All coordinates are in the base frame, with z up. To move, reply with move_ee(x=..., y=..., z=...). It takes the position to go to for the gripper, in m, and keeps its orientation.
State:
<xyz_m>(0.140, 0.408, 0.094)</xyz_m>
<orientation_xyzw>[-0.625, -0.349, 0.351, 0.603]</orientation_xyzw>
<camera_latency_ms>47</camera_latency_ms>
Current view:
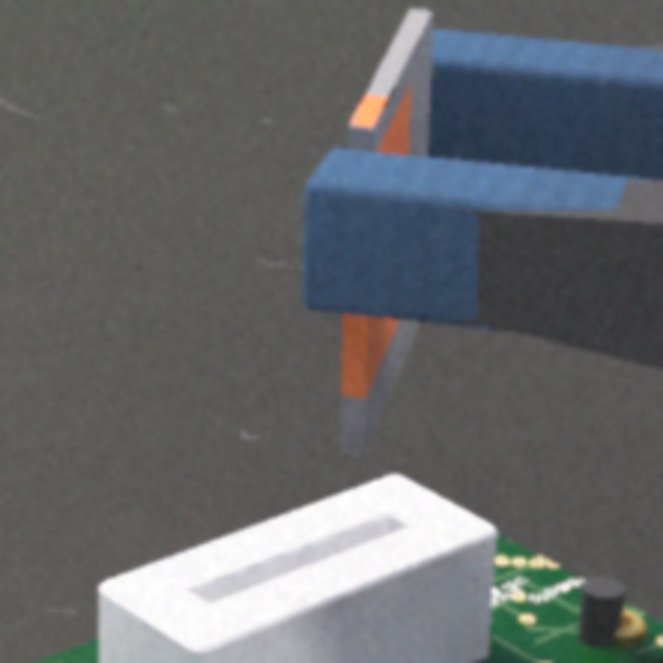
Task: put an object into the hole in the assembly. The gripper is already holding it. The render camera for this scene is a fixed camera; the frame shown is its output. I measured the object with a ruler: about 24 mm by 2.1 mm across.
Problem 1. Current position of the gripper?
(0.140, 0.408, 0.094)
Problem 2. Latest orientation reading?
[-0.625, -0.349, 0.351, 0.603]
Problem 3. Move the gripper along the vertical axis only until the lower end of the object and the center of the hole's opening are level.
move_ee(x=0.140, y=0.408, z=0.076)
